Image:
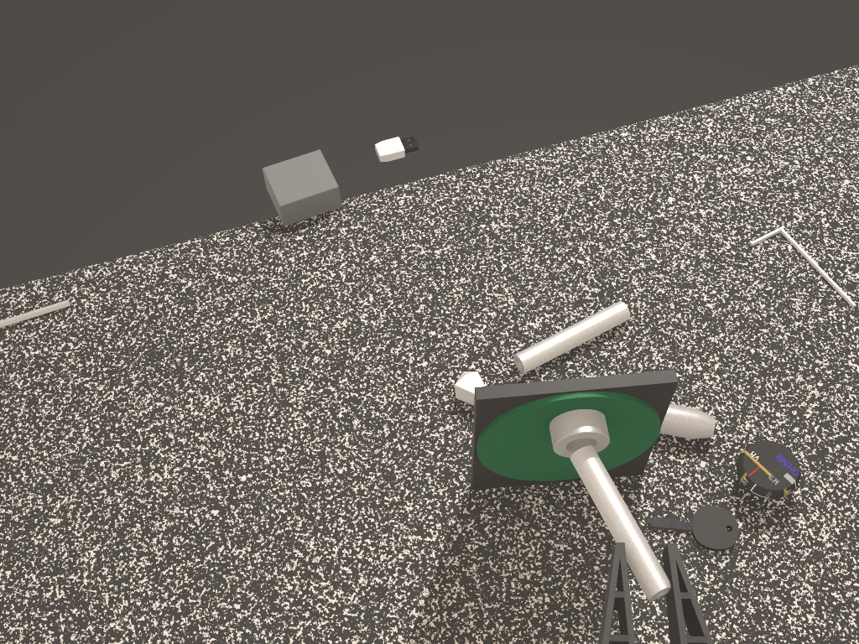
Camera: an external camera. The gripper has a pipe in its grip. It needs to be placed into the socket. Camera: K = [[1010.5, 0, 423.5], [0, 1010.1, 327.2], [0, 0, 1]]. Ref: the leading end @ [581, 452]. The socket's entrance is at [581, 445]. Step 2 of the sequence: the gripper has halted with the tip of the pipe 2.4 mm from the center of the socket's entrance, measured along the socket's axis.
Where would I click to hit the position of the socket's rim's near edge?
[580, 439]

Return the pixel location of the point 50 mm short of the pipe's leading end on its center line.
[626, 532]

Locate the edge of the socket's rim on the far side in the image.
[582, 451]

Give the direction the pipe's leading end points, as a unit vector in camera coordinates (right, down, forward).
[-0.39, -0.78, 0.49]

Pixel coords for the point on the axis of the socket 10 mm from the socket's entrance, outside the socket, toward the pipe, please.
[584, 461]

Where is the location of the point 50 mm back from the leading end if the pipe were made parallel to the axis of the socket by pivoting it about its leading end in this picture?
[598, 538]

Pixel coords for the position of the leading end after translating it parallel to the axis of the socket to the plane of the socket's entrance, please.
[580, 448]

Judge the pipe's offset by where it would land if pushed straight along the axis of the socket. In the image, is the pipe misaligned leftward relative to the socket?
Yes

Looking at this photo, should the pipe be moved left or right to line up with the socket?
It should be moved right.

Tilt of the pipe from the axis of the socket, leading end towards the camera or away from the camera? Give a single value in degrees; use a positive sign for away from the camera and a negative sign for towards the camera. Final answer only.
-4

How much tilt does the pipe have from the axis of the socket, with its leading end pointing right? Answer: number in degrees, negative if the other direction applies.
-17

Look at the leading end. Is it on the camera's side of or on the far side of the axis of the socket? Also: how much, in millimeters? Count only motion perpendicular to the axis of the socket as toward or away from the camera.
far side, 4.3 mm

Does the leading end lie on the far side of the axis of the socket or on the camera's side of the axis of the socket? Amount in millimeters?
far side, 4.3 mm
